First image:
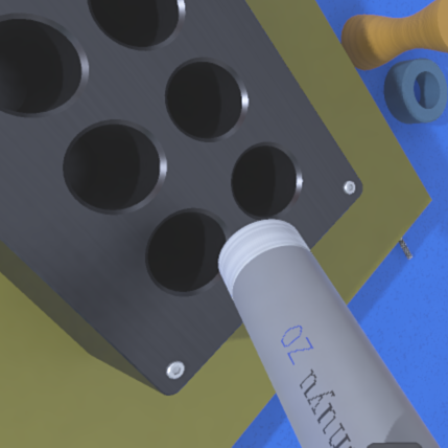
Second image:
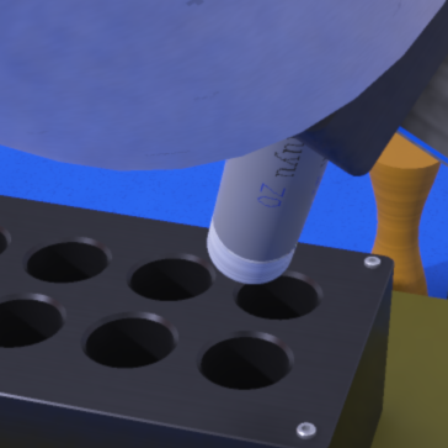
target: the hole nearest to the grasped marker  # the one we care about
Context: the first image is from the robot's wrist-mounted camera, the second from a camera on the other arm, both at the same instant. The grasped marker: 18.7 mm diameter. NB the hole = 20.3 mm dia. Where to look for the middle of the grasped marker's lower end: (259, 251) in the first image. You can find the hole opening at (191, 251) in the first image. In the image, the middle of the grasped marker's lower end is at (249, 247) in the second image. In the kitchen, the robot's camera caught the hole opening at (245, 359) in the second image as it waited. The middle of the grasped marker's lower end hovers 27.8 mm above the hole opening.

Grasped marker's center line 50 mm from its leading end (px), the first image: (352, 417)
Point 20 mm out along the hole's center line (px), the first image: (230, 259)
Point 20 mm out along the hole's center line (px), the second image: (244, 286)
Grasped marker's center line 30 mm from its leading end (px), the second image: (272, 173)
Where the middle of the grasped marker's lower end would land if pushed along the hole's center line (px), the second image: (249, 350)
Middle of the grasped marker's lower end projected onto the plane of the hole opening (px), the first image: (202, 242)

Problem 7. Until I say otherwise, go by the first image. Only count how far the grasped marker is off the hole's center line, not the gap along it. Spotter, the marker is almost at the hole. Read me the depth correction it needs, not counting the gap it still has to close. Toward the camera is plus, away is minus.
+2.1 mm

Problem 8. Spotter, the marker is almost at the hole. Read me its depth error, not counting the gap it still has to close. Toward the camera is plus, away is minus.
-2.1 mm

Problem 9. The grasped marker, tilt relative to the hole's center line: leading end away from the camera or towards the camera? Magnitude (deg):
Away, 1°

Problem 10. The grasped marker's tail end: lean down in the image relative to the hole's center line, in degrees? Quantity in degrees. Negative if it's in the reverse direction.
30

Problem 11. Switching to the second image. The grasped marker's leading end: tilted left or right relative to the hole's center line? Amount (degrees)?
Left, 9°

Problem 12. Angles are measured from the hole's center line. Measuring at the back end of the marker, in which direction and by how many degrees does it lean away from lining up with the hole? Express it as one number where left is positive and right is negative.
-9°
